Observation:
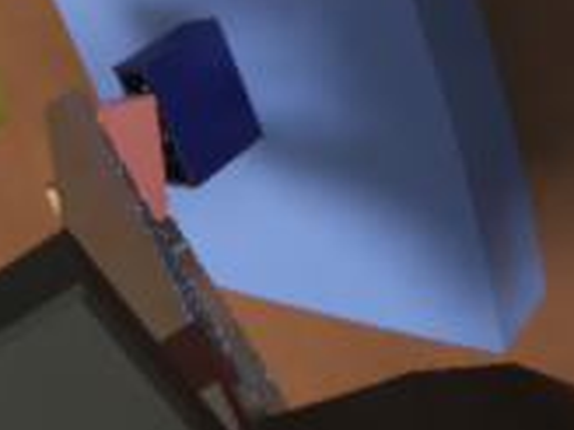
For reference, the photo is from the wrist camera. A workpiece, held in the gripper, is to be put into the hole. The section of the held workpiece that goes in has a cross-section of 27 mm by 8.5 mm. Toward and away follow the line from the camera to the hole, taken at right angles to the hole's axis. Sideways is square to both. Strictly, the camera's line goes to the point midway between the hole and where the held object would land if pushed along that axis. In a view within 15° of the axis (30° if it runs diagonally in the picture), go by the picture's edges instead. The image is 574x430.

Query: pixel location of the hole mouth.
(154, 127)
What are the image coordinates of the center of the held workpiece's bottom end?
(150, 155)
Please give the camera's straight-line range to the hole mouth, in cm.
17.9 cm
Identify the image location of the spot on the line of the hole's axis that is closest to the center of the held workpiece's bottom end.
(137, 139)
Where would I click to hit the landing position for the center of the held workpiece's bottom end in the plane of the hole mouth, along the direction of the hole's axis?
(167, 142)
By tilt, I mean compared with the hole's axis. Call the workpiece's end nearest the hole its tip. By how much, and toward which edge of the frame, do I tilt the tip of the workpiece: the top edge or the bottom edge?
14° toward the top edge
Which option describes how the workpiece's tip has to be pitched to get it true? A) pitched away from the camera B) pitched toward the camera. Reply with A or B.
B
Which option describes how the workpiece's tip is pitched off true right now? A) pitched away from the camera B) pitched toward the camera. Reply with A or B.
A
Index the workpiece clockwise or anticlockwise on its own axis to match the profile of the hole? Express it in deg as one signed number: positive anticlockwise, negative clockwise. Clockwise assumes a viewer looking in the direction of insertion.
2
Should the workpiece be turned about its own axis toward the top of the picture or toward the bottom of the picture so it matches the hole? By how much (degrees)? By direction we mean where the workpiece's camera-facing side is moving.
2 degrees up
